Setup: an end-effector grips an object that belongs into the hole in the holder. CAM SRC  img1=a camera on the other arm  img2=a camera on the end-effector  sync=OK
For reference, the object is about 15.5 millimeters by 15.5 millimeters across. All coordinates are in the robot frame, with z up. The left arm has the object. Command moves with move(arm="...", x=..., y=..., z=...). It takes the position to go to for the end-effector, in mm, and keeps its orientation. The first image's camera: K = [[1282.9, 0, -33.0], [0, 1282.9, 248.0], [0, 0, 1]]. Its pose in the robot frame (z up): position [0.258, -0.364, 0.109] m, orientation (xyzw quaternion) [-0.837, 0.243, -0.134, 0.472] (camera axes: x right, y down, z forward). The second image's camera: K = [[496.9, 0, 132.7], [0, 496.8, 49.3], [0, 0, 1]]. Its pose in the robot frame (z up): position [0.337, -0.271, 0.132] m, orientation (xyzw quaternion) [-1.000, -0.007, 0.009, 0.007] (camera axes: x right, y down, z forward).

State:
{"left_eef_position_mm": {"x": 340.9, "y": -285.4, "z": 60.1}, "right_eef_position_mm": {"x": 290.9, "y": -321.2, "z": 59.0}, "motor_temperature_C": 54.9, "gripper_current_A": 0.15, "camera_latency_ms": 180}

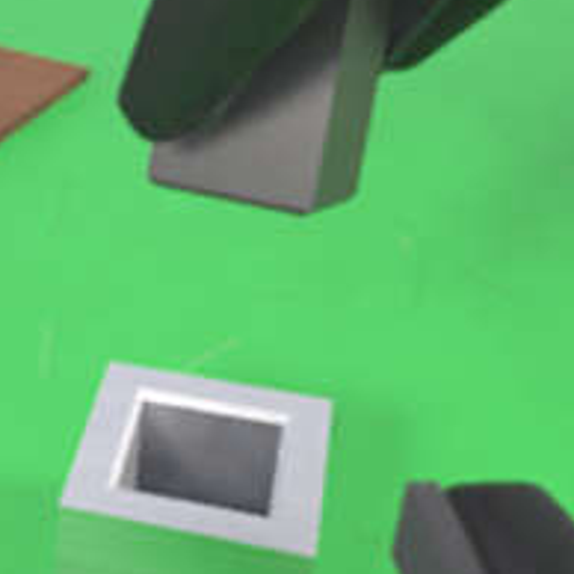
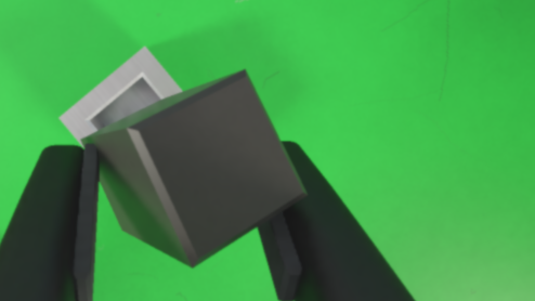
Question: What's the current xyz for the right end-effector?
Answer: {"x": 290.9, "y": -321.2, "z": 59.0}
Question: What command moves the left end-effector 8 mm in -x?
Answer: move(arm="left", x=332.9, y=-285.4, z=60.1)
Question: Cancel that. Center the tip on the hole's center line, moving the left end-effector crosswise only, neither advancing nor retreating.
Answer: move(arm="left", x=339.9, y=-283.8, z=60.1)
